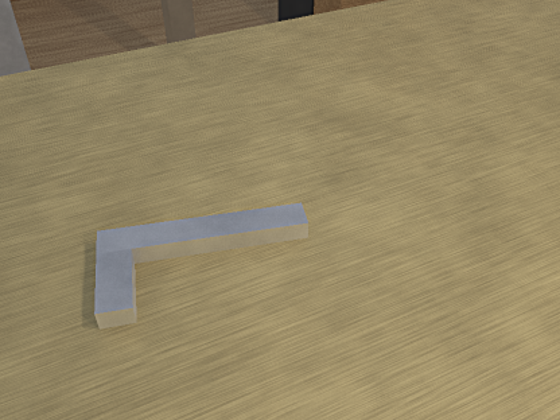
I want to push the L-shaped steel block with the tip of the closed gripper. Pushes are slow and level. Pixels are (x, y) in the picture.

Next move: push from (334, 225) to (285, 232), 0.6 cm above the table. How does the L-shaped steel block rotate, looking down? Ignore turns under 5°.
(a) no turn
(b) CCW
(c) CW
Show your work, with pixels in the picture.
In the picture, it goes mostly left.
The center of mass is at (182, 247).
The push's line passes through the center of mass.
Pushing left, through the center of mass, slides it with almost no turn.
Answer: a
